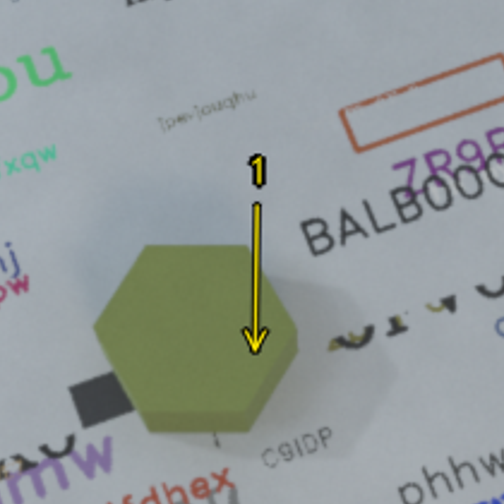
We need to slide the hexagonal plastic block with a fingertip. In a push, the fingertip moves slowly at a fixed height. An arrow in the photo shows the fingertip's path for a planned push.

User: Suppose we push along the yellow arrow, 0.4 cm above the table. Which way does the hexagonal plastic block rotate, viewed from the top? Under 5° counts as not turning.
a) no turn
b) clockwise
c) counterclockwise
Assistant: b

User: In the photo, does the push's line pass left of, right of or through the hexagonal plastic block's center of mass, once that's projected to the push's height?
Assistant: Right of it

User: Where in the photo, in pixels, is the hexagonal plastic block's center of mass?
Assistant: [197, 339]

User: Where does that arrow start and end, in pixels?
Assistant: From [257, 204] to [255, 349]
